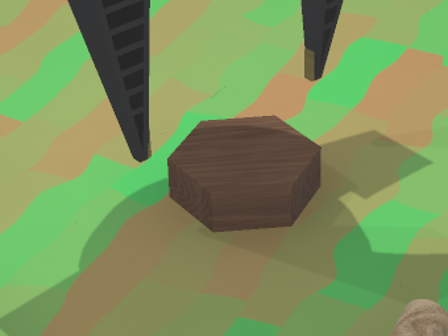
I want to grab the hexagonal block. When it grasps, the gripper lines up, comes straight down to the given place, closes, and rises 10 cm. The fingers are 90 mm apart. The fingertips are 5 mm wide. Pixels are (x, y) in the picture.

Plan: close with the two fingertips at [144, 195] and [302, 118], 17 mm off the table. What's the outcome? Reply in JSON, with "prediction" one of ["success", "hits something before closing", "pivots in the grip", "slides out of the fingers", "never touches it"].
{"prediction": "success"}
